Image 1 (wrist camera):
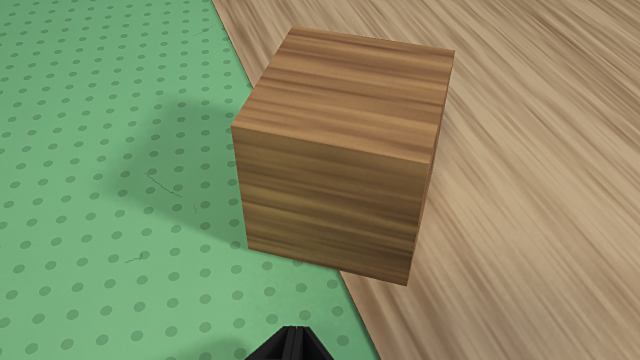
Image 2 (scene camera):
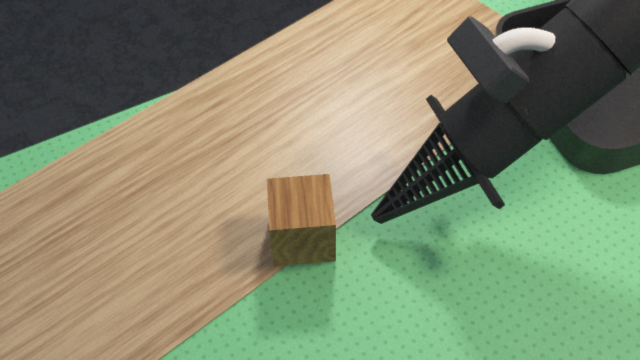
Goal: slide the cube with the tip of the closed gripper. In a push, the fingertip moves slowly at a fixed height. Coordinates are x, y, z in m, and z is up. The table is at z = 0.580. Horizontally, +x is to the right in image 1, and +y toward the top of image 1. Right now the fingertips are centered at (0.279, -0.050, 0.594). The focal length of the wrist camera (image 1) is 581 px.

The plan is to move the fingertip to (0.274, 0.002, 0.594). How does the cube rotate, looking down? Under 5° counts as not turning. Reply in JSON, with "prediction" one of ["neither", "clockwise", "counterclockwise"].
{"prediction": "clockwise"}

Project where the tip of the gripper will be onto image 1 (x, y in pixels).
(285, 188)

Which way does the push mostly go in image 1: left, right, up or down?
up

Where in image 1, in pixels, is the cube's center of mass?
(348, 152)
